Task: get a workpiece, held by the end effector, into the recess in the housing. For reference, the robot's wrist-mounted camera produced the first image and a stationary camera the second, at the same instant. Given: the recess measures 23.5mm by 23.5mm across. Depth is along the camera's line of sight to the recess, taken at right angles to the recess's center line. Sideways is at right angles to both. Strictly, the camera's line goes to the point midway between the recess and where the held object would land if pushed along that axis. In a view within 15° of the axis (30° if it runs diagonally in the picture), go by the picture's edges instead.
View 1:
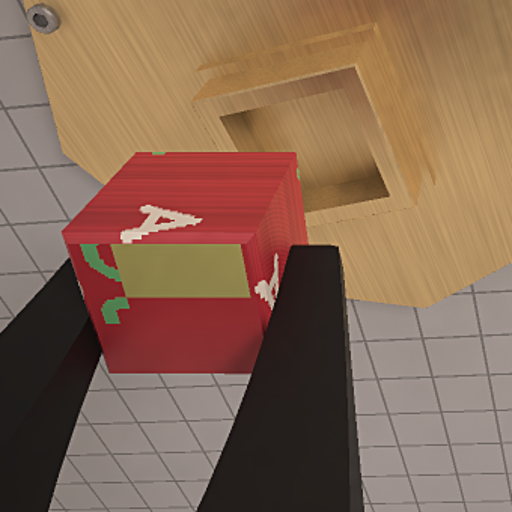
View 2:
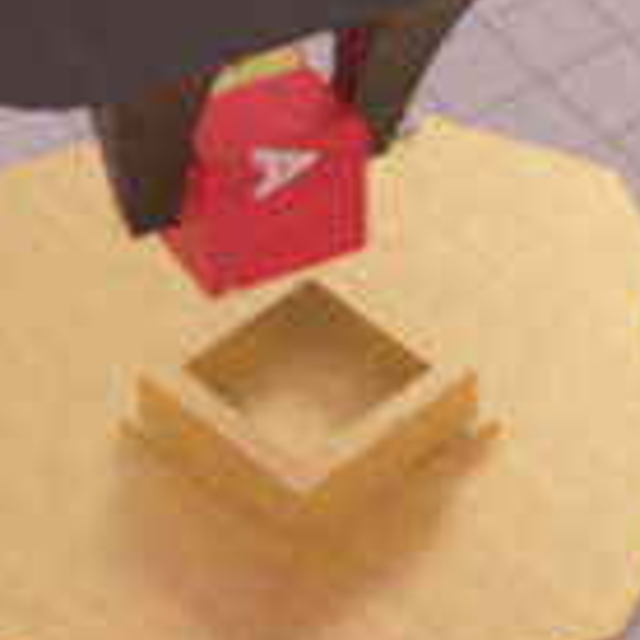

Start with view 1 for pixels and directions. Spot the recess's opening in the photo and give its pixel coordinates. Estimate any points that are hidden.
x=307, y=157
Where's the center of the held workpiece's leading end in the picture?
x=231, y=214
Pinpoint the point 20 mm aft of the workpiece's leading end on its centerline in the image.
x=178, y=306
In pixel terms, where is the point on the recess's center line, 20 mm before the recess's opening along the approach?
x=272, y=231
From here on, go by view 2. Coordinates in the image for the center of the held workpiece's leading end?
x=249, y=232
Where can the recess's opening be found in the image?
x=306, y=367
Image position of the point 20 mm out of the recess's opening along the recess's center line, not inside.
x=301, y=255
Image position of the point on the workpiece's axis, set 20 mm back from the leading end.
x=244, y=103
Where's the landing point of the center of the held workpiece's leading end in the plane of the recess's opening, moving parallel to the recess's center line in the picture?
x=257, y=356
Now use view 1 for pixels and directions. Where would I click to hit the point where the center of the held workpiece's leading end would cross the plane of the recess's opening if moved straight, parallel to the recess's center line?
x=277, y=134
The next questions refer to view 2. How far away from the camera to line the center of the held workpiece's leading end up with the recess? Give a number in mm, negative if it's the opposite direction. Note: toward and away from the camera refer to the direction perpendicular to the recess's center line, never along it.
-2.4
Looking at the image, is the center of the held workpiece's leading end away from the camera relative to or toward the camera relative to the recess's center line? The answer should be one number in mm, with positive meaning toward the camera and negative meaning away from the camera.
-2.4
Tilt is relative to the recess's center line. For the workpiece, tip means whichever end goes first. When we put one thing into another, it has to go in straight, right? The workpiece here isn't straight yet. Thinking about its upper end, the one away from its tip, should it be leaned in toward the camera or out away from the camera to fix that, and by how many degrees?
In toward the camera, 6.2 degrees.
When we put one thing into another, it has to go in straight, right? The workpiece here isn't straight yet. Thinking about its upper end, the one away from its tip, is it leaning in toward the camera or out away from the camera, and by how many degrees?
Out away from the camera, 6.2 degrees.
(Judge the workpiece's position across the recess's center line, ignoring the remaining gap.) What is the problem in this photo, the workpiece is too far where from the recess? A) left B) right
A
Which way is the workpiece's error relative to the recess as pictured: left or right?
Left
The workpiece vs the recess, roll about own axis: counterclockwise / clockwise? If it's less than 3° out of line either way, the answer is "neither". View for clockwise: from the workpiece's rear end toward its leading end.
Clockwise
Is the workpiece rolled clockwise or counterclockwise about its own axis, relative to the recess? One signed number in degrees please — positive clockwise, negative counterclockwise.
15.8
